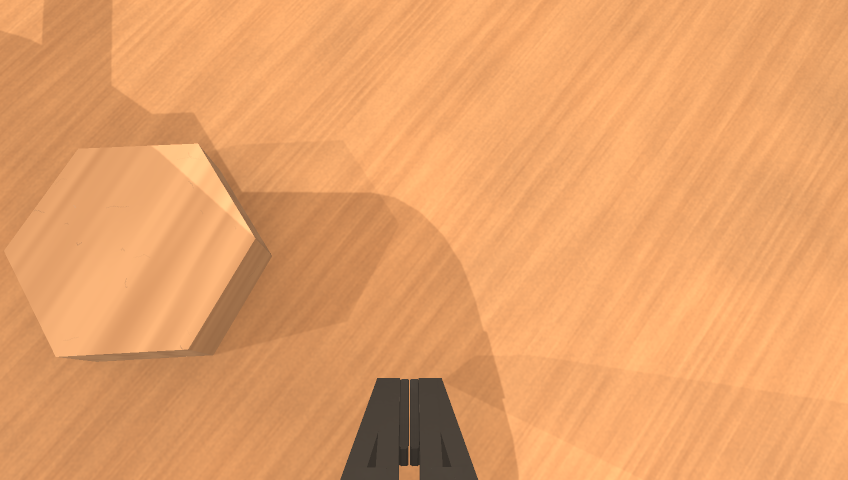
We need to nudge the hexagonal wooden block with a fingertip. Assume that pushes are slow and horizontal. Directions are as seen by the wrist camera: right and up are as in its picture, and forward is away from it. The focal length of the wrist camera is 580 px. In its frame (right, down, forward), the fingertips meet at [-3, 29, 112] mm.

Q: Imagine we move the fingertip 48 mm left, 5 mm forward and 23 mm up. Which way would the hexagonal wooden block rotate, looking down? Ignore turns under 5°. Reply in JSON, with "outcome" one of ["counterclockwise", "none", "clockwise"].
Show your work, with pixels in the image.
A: The push goes from [409, 387] to [170, 265].
In the image, it goes mostly left.
The center of mass is at [146, 253].
The push's line passes through the center of mass.
Pushing left, through the center of mass, slides it with almost no turn.
Answer: {"outcome": "none"}
